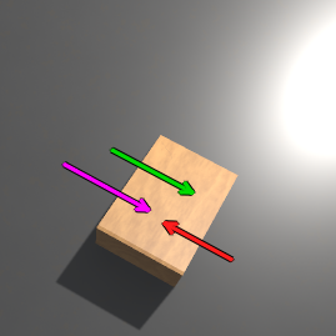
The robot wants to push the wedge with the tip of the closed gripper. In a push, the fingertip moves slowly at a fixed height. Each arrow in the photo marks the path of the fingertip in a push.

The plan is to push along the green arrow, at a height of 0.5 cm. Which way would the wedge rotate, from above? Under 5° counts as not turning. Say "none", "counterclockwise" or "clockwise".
clockwise
